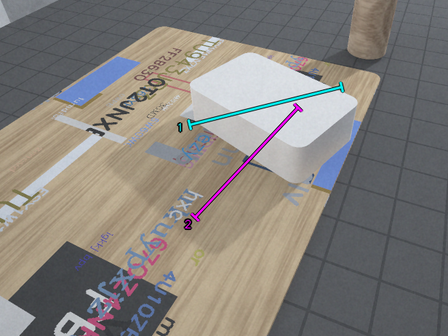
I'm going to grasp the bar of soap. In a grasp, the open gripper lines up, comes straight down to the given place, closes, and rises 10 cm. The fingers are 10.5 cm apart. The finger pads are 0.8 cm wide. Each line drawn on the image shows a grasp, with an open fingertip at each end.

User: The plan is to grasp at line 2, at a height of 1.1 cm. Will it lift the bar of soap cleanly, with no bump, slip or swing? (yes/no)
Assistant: no
